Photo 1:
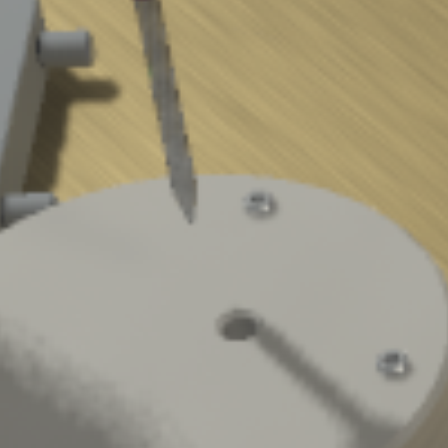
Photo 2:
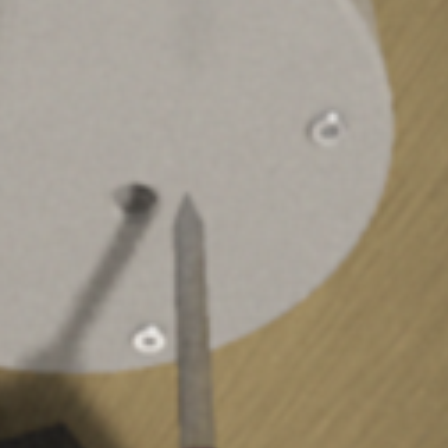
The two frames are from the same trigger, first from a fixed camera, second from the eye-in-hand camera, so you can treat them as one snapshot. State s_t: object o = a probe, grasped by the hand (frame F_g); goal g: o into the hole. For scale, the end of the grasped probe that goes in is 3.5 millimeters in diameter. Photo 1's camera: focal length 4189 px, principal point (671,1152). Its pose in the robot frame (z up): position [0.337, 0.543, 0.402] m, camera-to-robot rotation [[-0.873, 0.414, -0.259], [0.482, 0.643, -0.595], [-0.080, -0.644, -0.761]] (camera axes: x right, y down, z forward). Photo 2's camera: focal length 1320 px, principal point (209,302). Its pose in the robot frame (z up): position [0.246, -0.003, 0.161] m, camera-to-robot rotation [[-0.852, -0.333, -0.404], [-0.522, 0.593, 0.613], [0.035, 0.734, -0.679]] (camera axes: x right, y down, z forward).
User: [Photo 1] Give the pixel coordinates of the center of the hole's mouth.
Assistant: (239,324)
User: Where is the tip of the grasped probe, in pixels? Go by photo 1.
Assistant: (191,223)
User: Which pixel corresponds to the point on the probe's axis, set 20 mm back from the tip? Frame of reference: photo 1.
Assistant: (167,102)
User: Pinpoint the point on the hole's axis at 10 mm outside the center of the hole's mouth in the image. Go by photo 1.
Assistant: (227,266)
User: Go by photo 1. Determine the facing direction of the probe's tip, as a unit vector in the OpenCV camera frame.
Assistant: [0.08, 0.65, 0.76]
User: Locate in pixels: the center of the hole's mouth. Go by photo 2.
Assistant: (135,203)
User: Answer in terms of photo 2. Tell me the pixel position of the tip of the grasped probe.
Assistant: (186,192)
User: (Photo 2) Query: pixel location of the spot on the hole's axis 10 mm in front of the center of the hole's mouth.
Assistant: (134,260)
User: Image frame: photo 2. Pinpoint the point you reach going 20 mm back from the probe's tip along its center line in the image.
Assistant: (192,322)
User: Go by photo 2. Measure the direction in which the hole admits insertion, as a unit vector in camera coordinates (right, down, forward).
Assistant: [-0.04, -0.73, 0.68]
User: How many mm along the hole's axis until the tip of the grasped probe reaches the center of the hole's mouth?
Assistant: 10 mm
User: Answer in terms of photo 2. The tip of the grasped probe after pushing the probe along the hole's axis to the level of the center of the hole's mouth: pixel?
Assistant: (184,138)
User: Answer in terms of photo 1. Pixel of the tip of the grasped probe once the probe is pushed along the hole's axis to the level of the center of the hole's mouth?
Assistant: (203,278)
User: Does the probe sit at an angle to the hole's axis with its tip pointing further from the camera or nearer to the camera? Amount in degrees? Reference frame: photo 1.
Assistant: 0°
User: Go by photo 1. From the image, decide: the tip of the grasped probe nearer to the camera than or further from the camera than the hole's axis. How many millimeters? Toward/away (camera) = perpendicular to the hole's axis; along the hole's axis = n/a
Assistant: 12 mm further
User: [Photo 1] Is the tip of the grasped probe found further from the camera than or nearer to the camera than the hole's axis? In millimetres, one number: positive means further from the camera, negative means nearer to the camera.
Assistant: 12
